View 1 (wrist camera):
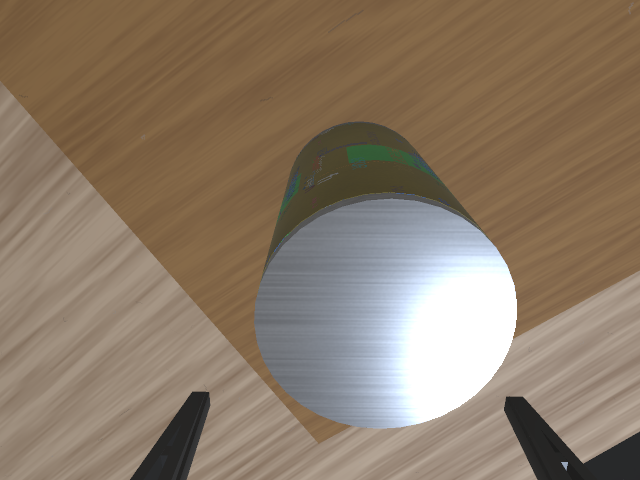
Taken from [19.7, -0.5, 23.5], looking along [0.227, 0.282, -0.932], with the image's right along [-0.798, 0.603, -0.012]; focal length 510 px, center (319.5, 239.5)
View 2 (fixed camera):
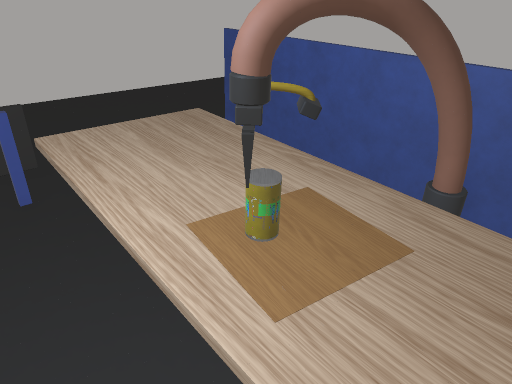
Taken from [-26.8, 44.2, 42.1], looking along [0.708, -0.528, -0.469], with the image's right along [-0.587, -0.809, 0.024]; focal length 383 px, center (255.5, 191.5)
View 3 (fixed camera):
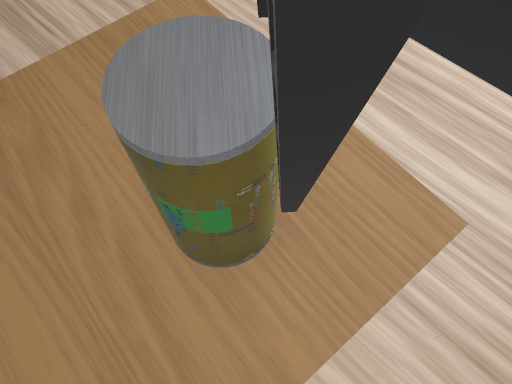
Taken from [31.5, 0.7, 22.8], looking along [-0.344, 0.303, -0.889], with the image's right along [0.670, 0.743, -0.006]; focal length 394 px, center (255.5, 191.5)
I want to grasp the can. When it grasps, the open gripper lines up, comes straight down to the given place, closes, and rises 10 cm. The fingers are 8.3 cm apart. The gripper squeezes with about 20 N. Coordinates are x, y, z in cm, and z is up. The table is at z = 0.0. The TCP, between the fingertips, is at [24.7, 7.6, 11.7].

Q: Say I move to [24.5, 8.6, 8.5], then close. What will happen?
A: A finger catches its edge, and pushes it aside.

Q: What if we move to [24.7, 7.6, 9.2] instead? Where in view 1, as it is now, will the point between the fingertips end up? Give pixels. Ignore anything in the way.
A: [352, 351]

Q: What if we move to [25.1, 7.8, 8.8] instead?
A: [346, 354]
